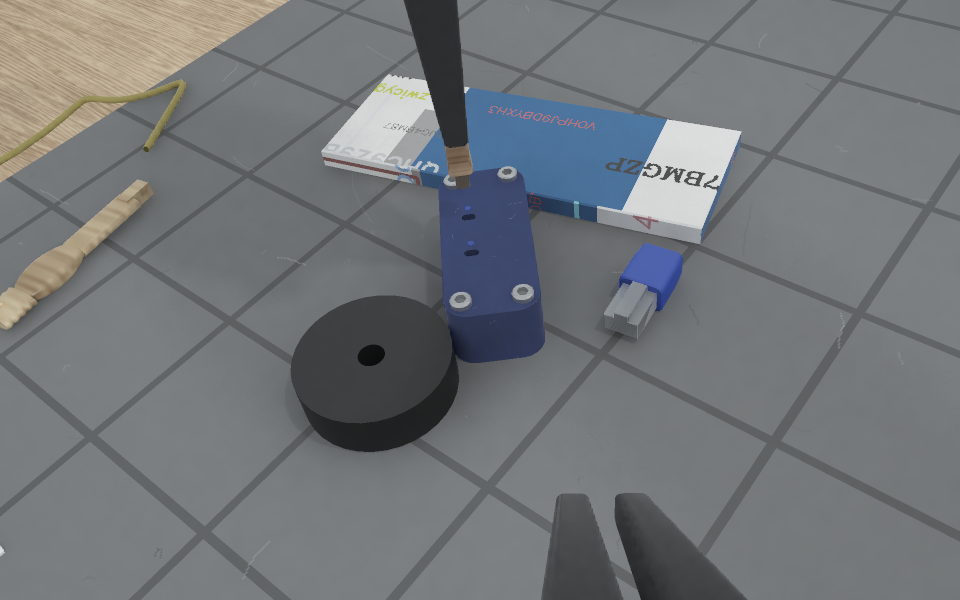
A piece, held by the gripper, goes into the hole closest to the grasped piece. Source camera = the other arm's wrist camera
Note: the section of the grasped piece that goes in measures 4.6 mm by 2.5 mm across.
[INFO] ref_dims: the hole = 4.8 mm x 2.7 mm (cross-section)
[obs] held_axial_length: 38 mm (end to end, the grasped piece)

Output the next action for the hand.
It's lined up and straight, so guide it straight in.

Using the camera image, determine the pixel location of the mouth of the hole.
(468, 217)

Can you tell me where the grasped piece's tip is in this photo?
(463, 186)

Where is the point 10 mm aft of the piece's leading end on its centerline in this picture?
(459, 161)

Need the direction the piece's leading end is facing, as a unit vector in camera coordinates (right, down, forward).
[0.12, 0.67, 0.73]

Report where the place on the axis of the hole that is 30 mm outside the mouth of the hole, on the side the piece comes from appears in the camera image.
(456, 144)

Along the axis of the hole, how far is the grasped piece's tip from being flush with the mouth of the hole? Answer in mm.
13 mm

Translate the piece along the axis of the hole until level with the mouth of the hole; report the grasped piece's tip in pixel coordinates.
(468, 217)

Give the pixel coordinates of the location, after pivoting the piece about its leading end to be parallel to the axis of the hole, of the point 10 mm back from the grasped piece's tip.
(459, 161)

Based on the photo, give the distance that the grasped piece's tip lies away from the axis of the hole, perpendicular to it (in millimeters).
0 mm
